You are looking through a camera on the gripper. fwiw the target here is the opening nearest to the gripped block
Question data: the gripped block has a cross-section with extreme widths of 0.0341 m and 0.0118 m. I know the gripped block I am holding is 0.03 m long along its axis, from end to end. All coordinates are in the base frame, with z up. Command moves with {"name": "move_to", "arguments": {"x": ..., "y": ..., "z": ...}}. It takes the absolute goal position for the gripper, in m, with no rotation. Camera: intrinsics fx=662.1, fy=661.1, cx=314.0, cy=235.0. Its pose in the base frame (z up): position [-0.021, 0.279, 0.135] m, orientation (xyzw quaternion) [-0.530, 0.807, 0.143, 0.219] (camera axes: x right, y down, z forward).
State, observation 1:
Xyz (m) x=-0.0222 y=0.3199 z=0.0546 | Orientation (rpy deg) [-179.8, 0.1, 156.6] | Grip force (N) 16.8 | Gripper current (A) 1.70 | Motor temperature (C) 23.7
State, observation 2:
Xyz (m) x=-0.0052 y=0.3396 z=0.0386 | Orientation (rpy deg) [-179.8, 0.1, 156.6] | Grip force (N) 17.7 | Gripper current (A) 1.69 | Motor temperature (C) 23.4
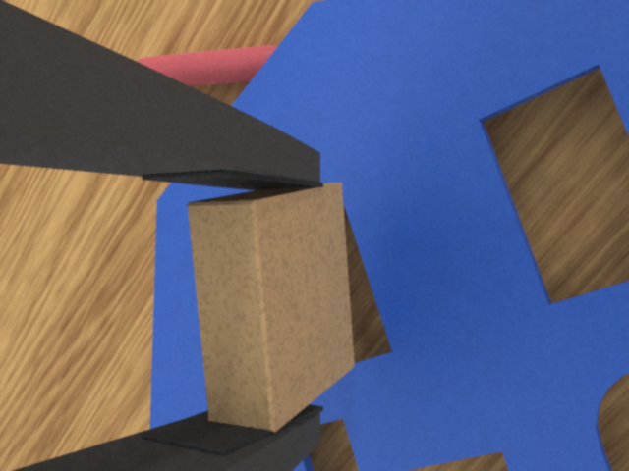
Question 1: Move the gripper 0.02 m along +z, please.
{"name": "move_to", "arguments": {"x": -0.0052, "y": 0.3396, "z": 0.0586}}
